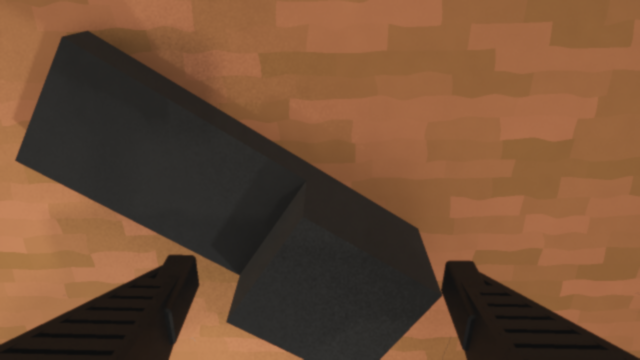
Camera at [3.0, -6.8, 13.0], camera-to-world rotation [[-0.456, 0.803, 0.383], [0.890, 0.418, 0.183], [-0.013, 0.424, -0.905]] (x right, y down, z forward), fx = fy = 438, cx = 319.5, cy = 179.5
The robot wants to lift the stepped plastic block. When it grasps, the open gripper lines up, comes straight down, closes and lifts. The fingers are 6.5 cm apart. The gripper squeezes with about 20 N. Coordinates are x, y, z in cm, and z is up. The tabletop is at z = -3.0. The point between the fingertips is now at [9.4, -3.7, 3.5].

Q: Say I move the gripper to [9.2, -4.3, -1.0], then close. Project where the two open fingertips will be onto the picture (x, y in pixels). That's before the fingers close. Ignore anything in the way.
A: [214, 183] and [398, 186]

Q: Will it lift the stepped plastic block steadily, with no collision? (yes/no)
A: no

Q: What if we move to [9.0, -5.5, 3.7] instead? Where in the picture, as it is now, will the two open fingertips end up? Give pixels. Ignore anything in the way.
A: [132, 236] and [392, 241]

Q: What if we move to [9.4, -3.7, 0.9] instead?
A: [217, 220] and [421, 225]

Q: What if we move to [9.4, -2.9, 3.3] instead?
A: [225, 276] and [463, 281]

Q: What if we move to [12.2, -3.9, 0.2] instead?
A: [187, 268] and [370, 272]

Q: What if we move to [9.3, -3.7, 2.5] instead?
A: [209, 246] and [436, 250]

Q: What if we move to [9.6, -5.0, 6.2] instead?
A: [99, 330] and [414, 337]
